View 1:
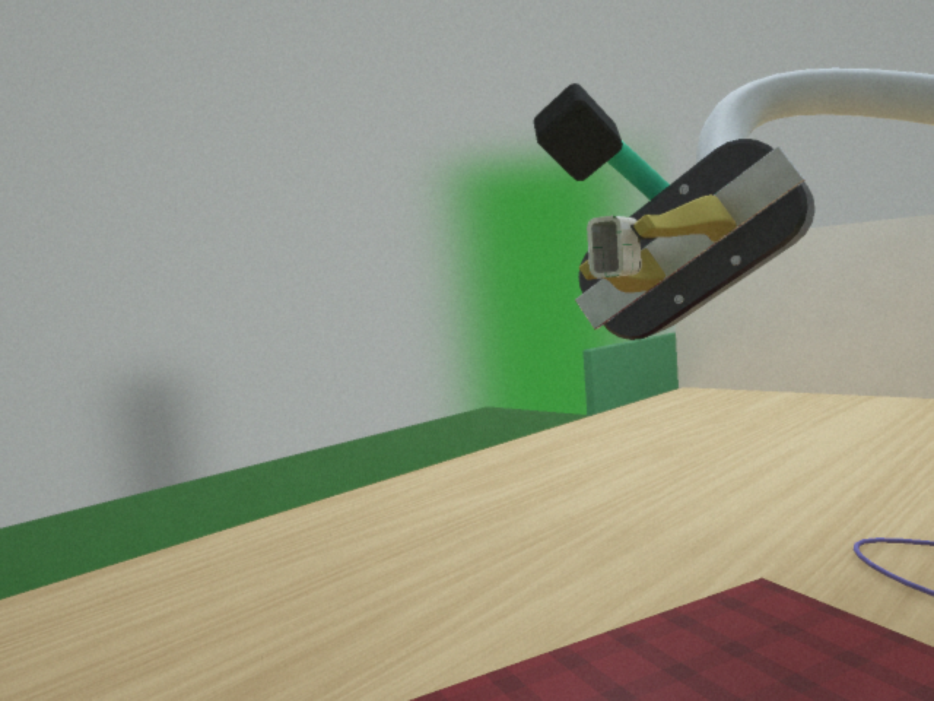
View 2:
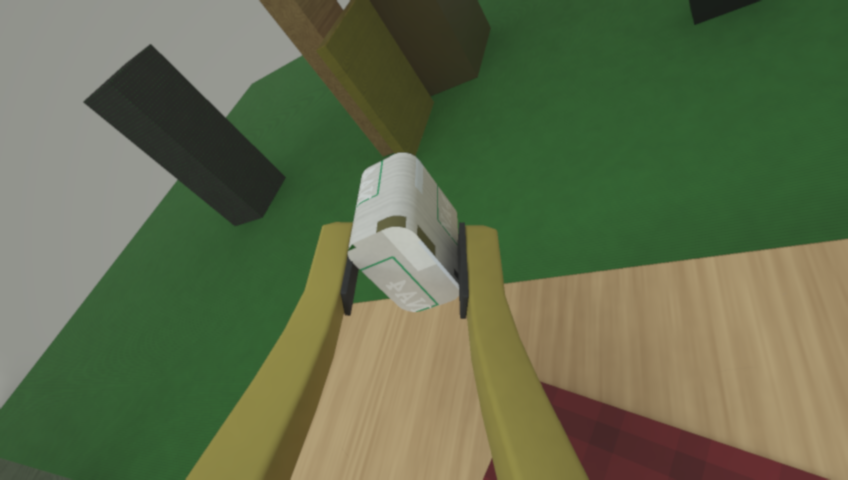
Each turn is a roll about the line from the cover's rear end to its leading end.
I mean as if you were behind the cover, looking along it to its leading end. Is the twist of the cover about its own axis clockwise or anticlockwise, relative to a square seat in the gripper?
anticlockwise

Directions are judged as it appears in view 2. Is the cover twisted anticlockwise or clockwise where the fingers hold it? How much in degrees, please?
anticlockwise, 31°
